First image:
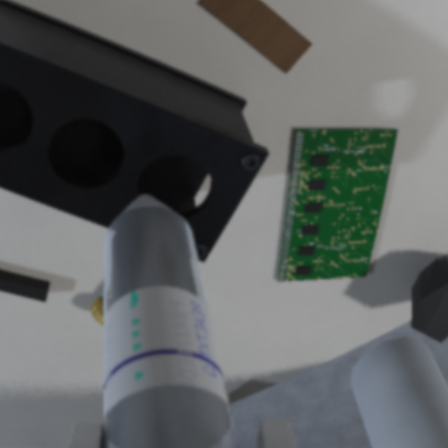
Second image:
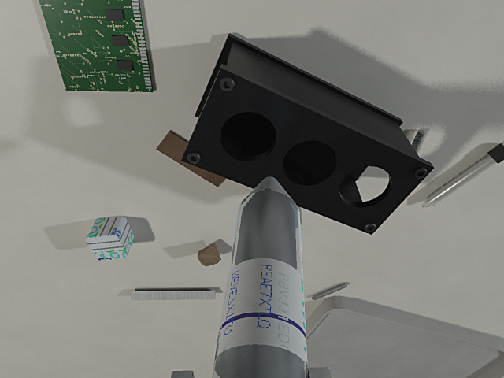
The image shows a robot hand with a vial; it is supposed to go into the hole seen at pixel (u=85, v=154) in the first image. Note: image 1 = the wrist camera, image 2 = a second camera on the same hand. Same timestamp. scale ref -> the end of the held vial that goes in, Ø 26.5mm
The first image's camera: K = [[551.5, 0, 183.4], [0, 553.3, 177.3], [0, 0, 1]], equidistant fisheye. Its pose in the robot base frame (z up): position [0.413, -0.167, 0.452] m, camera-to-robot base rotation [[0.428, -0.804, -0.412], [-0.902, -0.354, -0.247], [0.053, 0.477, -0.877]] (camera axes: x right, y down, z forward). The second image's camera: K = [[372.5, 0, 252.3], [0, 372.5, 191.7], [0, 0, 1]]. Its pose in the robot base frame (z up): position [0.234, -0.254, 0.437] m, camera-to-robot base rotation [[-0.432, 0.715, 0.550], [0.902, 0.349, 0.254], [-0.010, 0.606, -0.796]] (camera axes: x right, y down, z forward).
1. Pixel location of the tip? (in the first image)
(145, 203)

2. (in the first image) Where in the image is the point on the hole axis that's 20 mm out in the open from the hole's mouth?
(79, 180)

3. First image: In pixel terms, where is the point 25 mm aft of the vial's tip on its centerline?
(149, 246)

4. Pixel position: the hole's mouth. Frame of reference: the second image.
(309, 164)

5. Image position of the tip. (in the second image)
(269, 182)

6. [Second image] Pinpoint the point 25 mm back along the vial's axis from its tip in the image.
(268, 217)

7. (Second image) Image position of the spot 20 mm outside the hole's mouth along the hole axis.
(314, 186)

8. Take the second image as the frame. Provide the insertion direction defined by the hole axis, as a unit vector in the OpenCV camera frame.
[0.01, -0.61, 0.80]

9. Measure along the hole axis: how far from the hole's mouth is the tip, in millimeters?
25.8 mm

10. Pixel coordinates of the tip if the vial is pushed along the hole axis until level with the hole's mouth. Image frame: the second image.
(268, 153)

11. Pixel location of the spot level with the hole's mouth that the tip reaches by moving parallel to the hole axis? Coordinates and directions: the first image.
(145, 167)

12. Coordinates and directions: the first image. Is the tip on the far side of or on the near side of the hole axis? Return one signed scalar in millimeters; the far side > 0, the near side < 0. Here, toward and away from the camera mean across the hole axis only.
2.4
